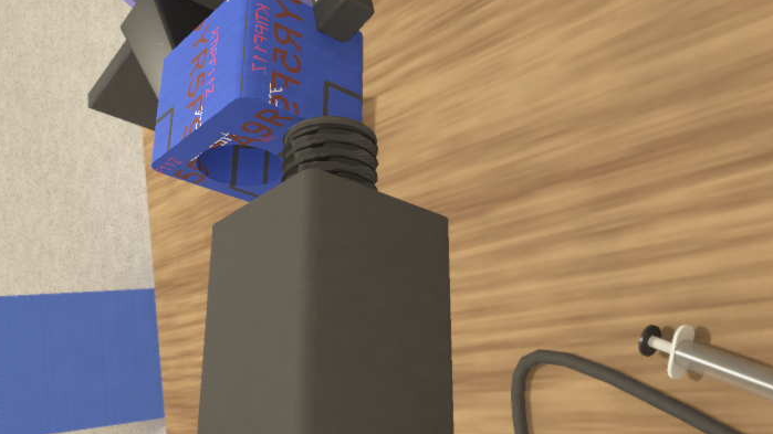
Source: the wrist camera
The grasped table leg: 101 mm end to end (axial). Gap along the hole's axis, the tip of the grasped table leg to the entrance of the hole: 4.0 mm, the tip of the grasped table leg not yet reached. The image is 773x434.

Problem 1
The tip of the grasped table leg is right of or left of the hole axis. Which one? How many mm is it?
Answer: right, 16 mm

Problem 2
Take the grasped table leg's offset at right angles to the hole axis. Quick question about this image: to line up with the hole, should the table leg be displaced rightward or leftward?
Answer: It should be displaced leftward.

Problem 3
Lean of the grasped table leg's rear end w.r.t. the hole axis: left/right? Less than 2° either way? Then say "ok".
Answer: ok

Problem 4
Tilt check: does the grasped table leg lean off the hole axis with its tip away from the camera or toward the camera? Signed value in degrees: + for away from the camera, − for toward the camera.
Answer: +0.2

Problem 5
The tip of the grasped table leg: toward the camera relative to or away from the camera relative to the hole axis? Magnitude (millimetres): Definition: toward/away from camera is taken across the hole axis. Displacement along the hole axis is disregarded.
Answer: toward, 19 mm

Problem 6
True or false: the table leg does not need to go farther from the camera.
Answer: False

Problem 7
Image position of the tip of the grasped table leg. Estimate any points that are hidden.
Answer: (330, 138)

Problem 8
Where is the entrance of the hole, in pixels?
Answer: (240, 166)

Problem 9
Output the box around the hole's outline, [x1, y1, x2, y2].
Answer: [196, 144, 284, 186]

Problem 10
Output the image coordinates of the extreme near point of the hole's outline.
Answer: (239, 144)

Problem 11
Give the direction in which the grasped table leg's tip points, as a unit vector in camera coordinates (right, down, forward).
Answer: [0.03, -0.91, 0.42]

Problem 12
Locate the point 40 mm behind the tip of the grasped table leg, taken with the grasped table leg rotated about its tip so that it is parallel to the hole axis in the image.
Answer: (325, 376)

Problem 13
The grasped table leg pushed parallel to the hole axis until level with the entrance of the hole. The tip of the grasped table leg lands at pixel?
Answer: (331, 117)
